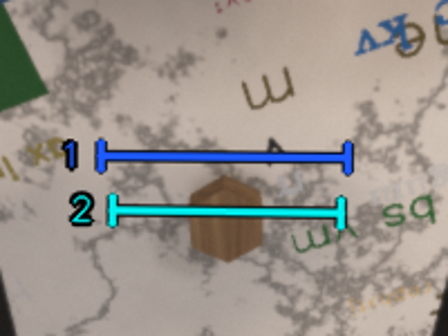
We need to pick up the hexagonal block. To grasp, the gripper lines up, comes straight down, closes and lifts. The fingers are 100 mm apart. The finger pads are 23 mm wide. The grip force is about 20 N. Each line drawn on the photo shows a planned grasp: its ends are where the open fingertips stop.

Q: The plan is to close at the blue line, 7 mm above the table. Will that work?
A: No.
